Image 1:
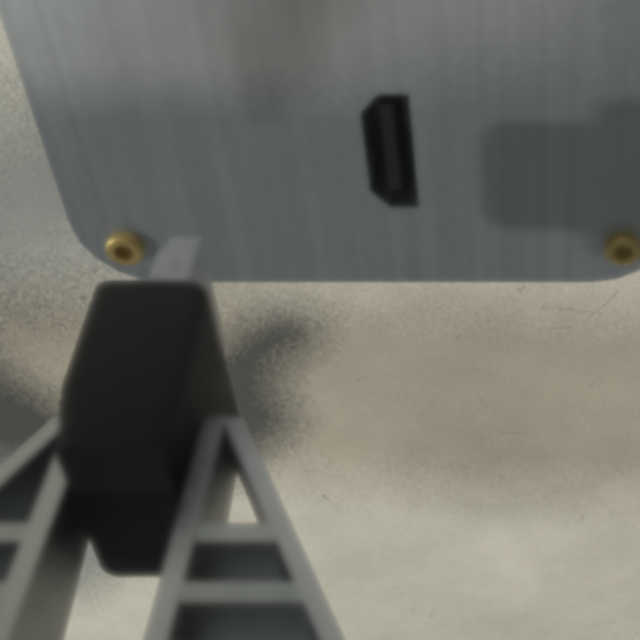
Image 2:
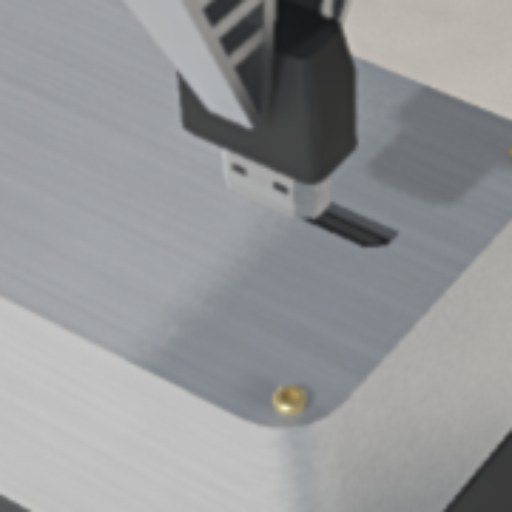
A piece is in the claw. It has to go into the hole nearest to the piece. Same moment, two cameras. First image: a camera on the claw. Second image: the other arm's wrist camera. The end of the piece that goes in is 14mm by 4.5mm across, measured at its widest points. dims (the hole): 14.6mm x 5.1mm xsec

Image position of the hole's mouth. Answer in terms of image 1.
(389, 152)

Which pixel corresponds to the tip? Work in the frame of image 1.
(191, 291)

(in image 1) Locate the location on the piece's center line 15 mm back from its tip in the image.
(159, 407)

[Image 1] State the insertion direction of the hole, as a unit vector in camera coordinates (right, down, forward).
[0.00, -0.72, 0.69]

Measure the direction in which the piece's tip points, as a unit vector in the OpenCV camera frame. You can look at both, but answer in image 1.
[0.00, -0.72, 0.69]

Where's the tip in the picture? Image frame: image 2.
(272, 194)

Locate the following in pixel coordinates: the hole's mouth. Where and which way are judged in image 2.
(343, 222)

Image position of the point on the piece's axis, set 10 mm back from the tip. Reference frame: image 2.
(268, 131)

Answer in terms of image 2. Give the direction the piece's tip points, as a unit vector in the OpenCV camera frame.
[0.03, 0.70, 0.71]

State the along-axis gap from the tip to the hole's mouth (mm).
19.2

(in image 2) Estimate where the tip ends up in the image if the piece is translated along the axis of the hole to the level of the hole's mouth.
(278, 306)

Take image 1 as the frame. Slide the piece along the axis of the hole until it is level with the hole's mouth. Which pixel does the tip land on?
(224, 166)

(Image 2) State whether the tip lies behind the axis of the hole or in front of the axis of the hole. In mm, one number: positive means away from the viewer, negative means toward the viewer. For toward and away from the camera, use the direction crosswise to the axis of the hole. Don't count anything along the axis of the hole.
-15.2

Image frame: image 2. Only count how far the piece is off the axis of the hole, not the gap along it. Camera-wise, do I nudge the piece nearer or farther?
farther

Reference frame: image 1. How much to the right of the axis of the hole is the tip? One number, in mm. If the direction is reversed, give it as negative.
-16.4

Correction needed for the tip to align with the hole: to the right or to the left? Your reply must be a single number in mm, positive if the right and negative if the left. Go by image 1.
16.4
